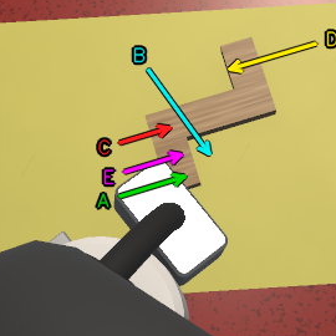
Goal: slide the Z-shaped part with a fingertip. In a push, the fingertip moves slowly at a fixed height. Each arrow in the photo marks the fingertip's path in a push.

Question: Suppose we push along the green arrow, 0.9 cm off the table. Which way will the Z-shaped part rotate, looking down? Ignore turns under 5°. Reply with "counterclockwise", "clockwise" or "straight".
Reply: counterclockwise
